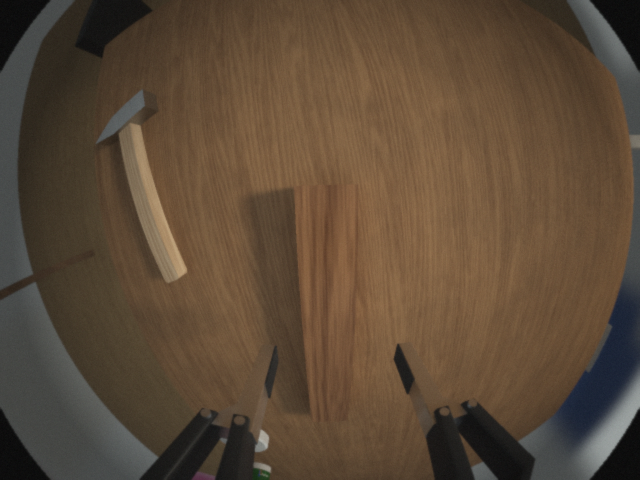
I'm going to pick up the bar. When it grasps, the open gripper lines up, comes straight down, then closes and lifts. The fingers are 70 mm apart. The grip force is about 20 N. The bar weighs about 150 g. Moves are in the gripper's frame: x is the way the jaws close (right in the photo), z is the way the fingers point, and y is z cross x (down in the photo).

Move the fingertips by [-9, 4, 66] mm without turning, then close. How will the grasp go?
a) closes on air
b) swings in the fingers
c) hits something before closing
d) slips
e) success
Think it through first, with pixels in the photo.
Open fingertips: [280, 304] and [362, 304]
Their height above the table: 12 mm
Way in: clear.
The fingers overlap it by 9 mm from their tips.
Width at the pads: 45 mm
Once gripped, the pads press on it head-on.
Weight: about 150 g
Center of mass: [328, 338], 38 mm horizontally from the middle of where it's gripped
The pads can hold that.
Answer: e
